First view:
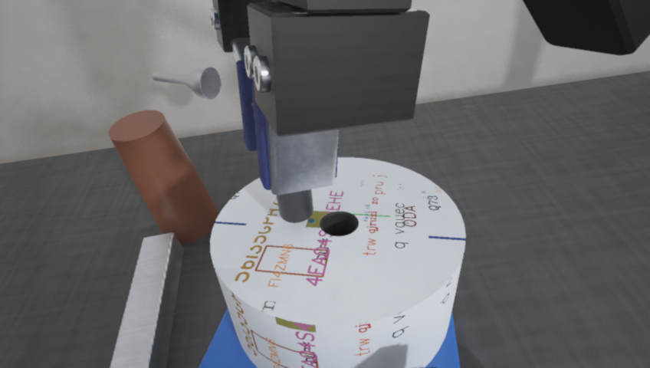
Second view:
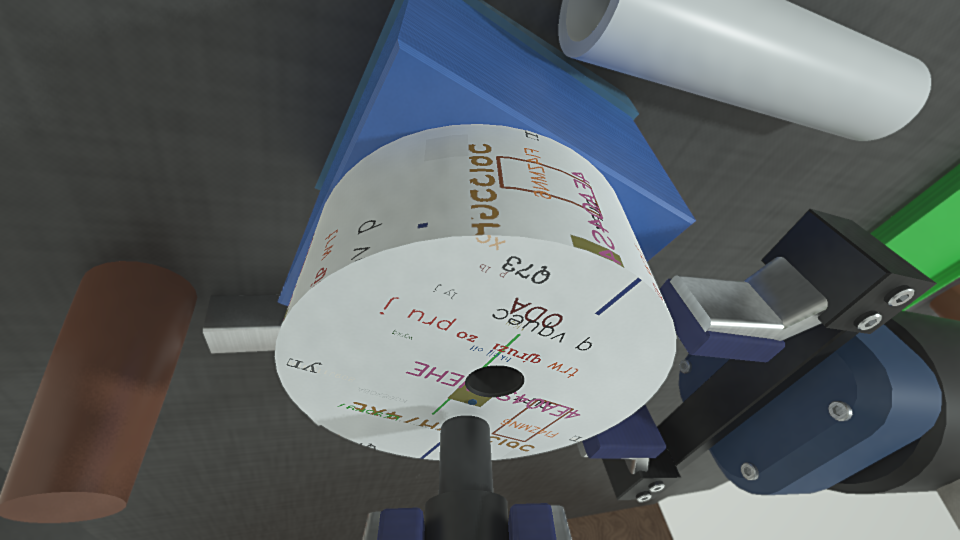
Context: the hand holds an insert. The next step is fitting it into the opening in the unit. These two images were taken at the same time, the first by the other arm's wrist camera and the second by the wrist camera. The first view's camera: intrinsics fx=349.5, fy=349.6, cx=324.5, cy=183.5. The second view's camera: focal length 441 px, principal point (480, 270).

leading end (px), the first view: (296, 212)
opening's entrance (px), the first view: (339, 223)
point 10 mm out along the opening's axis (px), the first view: (337, 198)
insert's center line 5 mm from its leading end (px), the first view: (295, 200)
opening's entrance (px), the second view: (494, 382)
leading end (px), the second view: (465, 426)
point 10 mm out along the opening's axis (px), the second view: (498, 426)
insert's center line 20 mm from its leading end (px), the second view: (466, 525)
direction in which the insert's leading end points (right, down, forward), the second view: [-0.04, -0.70, 0.71]
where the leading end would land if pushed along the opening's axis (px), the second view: (464, 410)
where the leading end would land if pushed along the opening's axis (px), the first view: (298, 221)
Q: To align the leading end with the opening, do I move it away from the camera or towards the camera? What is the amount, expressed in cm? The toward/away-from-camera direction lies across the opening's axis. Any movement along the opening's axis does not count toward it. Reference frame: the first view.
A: towards, 0.28 cm
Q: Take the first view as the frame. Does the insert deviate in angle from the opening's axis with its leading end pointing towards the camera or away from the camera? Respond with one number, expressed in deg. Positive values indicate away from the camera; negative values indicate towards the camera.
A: 0
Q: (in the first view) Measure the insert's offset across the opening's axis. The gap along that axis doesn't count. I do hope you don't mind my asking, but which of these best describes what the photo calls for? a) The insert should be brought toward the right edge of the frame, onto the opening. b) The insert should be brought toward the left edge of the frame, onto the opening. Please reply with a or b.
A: a
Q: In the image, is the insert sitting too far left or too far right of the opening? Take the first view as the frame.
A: Left
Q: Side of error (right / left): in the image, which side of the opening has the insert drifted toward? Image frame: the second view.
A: Left
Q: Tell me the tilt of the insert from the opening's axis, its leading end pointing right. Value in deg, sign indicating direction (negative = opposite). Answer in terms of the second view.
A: 0
